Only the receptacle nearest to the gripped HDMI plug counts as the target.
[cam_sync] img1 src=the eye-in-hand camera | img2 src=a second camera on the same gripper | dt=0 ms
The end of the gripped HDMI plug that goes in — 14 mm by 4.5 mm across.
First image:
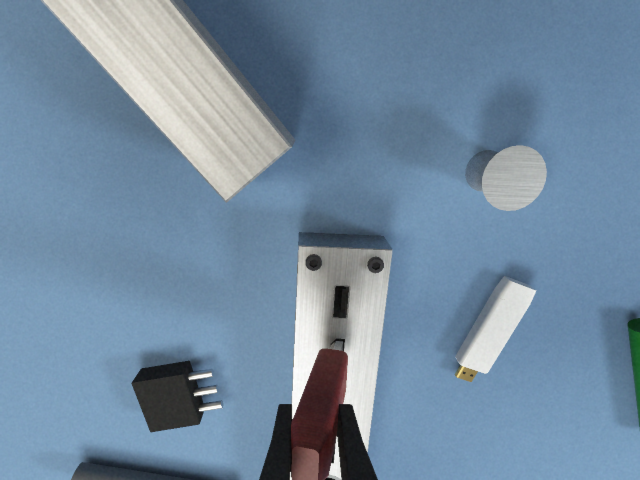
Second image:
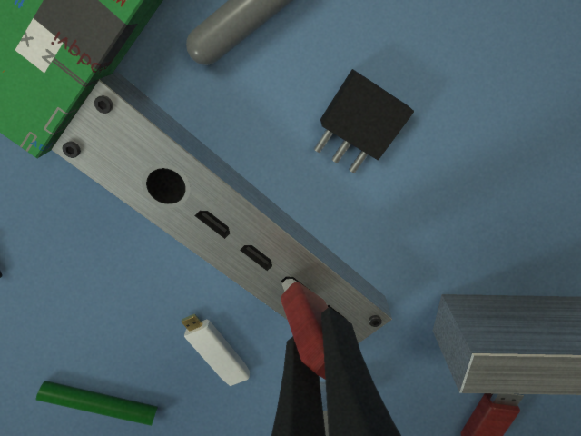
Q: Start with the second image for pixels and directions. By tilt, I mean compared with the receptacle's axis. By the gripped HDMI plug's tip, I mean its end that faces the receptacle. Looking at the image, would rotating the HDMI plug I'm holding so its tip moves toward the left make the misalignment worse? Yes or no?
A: Yes
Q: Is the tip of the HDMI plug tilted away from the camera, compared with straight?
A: Yes
